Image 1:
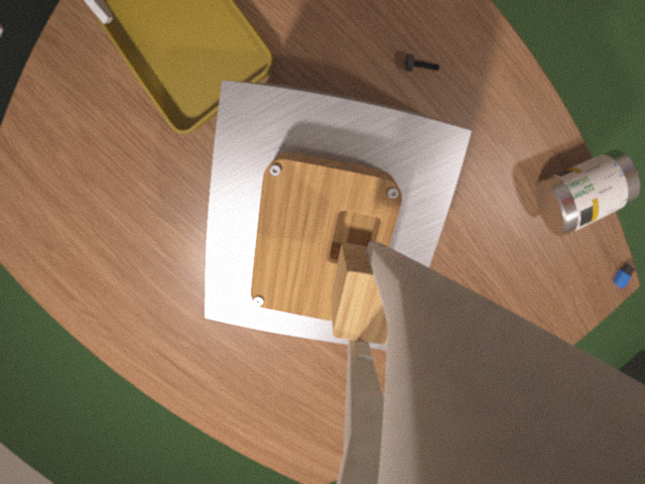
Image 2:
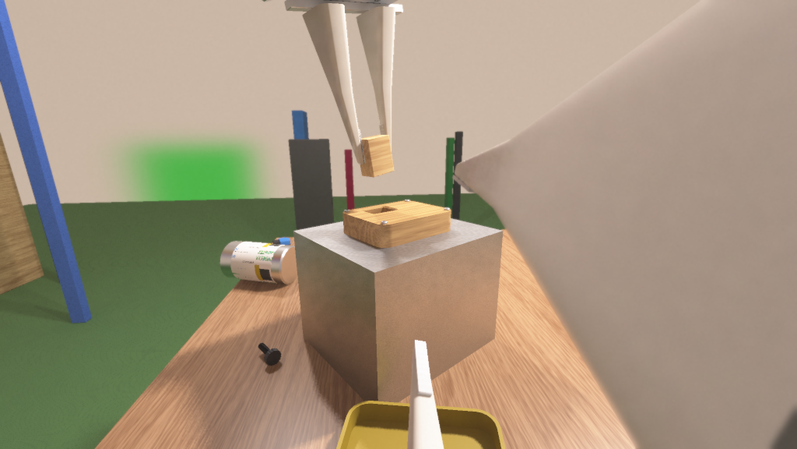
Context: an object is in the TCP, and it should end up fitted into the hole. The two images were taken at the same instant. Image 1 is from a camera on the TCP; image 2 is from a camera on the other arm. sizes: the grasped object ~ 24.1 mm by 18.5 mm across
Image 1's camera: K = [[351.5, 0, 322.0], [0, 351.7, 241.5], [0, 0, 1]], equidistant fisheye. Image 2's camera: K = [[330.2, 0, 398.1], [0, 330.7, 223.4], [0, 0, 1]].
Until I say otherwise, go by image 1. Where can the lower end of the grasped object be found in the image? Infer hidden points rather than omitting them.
[358, 274]
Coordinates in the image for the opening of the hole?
[354, 240]
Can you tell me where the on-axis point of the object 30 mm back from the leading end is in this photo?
[367, 306]
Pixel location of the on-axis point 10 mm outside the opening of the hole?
[355, 249]
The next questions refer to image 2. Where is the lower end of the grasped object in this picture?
[378, 173]
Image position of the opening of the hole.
[379, 209]
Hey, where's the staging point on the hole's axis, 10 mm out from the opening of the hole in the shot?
[378, 199]
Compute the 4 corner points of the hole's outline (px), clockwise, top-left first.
[360, 209], [383, 205], [397, 209], [374, 213]
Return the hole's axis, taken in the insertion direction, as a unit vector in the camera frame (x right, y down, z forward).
[0.01, 0.97, 0.26]
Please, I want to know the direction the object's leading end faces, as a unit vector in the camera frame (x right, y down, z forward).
[0.14, 0.93, 0.35]
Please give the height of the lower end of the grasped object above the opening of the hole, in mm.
33.7 mm
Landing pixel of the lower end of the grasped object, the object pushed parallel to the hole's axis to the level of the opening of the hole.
[378, 209]
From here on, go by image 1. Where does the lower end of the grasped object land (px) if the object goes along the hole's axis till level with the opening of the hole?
[355, 239]
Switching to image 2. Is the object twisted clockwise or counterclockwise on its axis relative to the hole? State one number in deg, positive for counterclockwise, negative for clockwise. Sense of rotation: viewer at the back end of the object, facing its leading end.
0
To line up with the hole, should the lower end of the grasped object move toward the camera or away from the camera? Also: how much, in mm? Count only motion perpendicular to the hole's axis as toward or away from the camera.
Away, 0.2 mm
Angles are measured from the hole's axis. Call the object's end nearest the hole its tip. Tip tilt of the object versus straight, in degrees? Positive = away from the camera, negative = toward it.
+5°
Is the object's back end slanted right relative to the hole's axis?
No
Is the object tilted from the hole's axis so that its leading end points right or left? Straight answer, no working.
Right
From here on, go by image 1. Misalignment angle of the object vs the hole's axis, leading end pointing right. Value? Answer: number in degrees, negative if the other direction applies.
-4
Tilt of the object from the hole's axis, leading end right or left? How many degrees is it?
Left, 4 degrees
